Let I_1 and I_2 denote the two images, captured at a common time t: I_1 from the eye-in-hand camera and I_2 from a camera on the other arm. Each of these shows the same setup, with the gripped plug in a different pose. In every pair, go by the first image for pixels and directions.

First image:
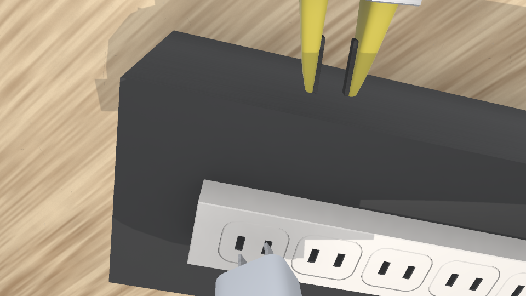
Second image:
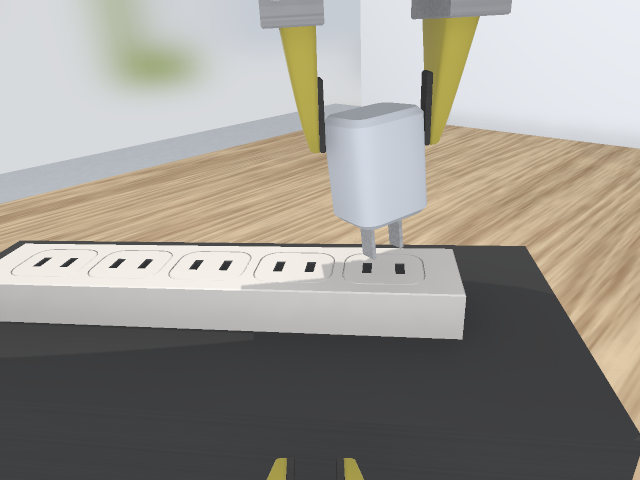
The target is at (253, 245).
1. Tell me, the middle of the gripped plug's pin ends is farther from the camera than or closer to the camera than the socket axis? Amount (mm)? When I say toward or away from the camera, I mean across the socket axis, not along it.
4.7 mm closer
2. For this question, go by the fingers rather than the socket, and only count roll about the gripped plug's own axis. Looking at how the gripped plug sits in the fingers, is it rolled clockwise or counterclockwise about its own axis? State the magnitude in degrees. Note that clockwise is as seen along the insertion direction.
26° counterclockwise
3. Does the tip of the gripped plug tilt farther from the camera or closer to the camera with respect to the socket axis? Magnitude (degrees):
1° closer
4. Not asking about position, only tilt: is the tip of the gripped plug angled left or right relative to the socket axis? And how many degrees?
4° left

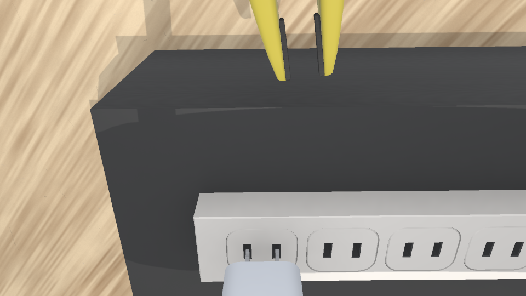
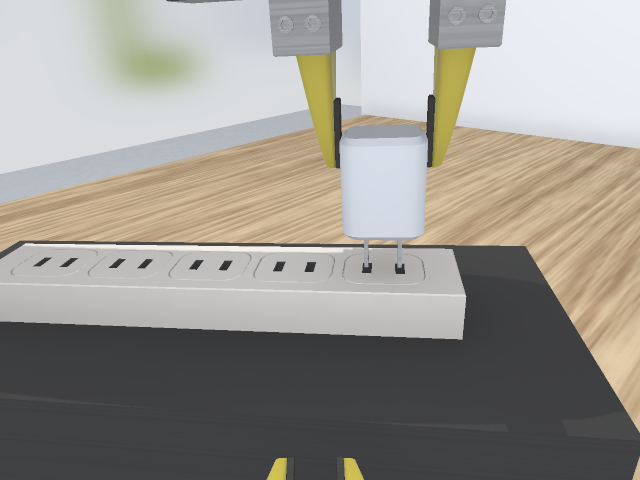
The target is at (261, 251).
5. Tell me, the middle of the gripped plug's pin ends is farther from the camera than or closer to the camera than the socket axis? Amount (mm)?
0.0 mm
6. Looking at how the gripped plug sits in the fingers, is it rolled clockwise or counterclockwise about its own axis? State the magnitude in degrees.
1° counterclockwise
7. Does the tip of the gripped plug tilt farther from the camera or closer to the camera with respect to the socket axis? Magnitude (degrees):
0°
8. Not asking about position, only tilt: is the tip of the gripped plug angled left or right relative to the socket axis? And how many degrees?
0°

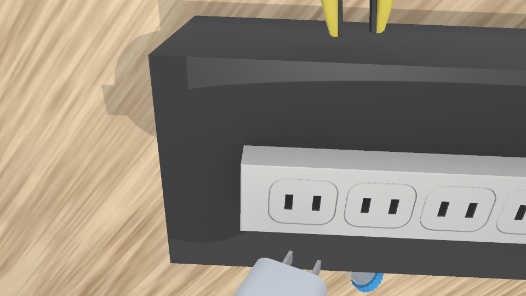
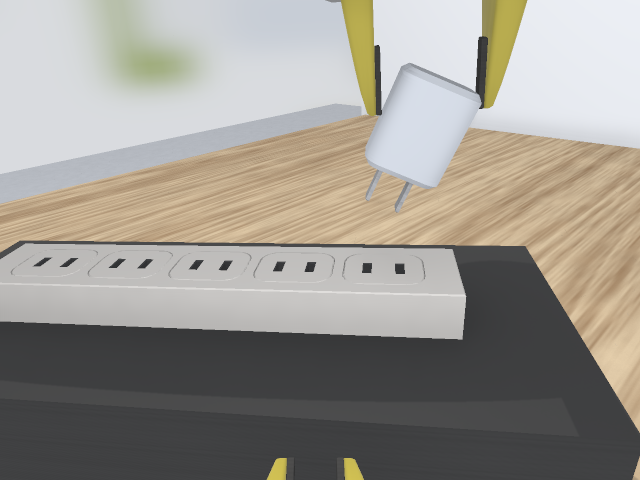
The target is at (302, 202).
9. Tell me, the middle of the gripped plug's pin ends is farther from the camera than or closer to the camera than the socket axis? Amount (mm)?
14.6 mm farther
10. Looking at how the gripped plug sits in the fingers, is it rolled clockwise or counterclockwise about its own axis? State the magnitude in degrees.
0°
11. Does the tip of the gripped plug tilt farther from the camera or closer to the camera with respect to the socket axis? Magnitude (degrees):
4° farther
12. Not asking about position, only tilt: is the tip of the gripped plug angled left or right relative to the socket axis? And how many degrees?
24° right

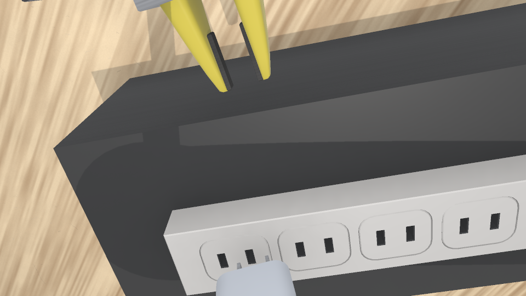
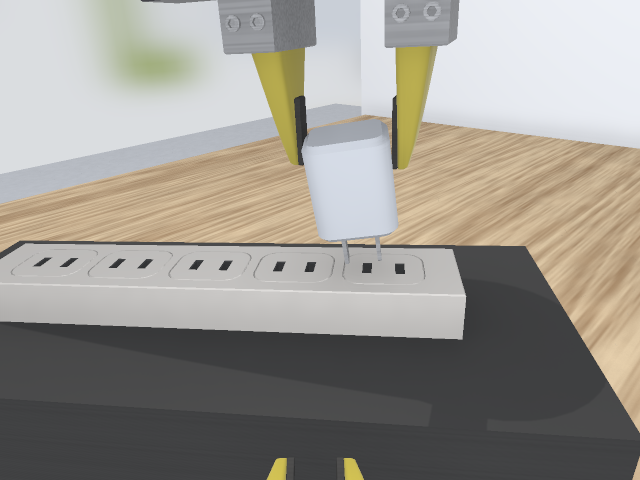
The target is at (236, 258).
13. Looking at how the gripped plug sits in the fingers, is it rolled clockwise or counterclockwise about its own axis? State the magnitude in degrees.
14° counterclockwise
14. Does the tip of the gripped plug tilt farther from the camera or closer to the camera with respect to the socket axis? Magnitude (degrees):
8° farther
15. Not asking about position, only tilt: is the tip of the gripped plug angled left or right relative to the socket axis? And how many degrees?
4° left

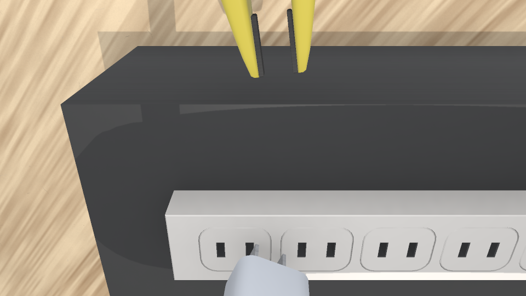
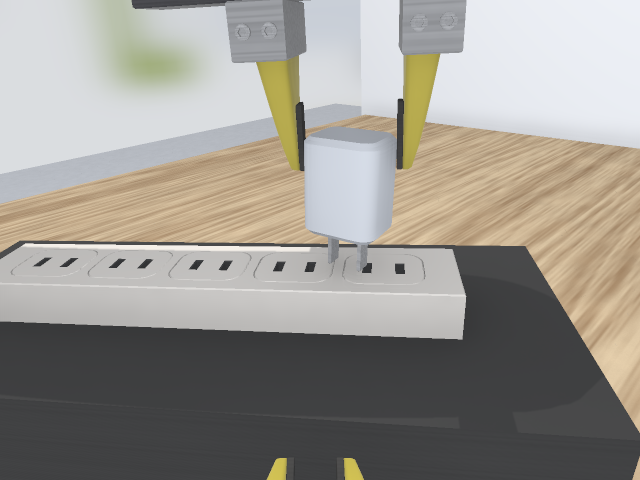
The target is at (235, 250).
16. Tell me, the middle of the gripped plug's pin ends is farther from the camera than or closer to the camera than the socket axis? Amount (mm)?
1.0 mm farther
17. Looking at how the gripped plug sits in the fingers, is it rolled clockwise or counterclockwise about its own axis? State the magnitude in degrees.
23° clockwise
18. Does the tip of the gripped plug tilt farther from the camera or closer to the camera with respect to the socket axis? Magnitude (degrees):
0°
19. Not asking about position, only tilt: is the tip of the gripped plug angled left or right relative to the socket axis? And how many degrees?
3° right

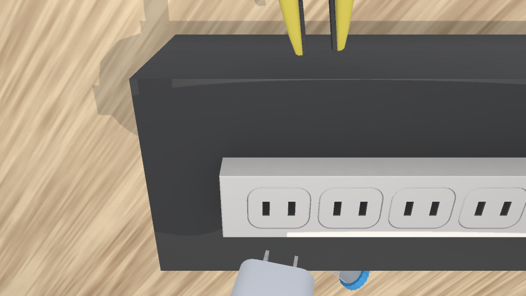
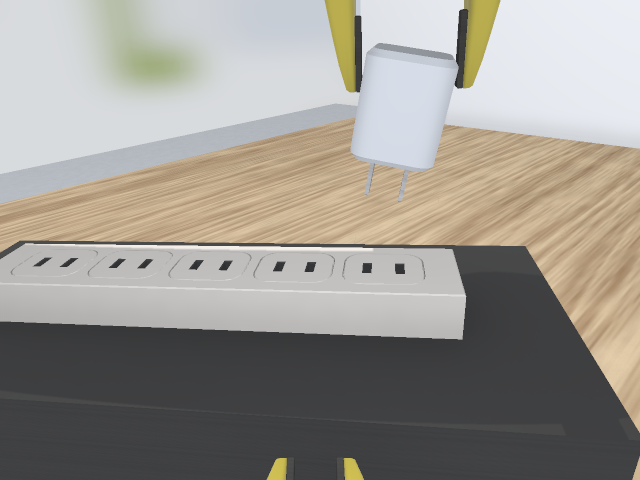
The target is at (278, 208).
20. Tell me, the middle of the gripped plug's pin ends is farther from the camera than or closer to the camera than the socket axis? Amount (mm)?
6.0 mm farther
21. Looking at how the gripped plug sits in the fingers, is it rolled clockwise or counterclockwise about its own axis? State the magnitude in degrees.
5° clockwise
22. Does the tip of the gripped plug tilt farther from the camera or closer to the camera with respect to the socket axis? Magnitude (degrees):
4° farther
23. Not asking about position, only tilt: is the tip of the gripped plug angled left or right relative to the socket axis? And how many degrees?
10° right
